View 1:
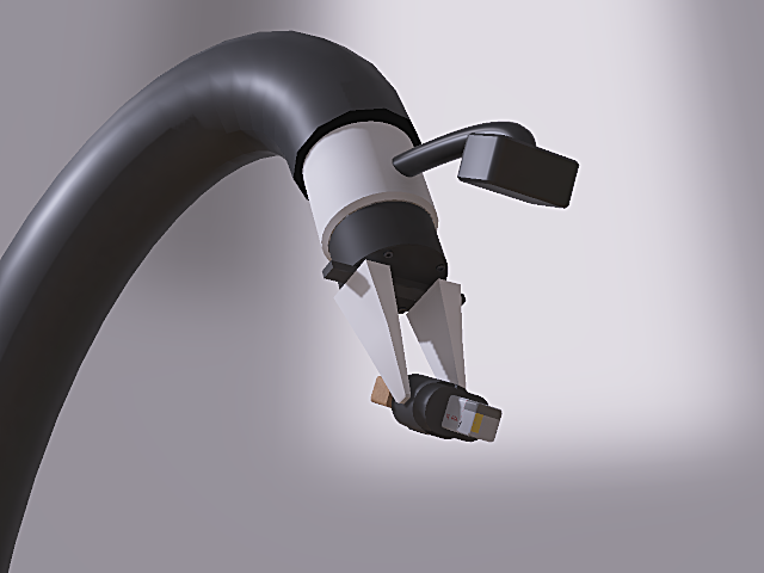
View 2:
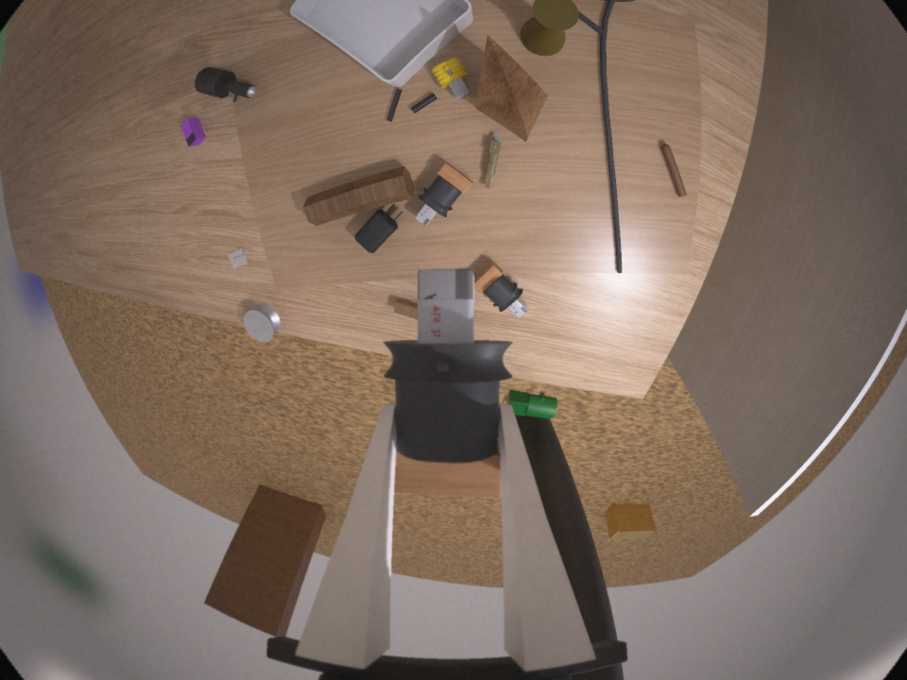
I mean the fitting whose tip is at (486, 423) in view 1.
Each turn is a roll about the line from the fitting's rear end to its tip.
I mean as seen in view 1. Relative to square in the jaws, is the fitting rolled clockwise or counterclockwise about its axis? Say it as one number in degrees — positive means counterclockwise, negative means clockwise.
-5

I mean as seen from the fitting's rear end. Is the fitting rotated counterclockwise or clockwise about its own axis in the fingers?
Counterclockwise

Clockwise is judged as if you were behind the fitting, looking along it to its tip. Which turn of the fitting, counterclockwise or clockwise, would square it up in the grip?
Clockwise
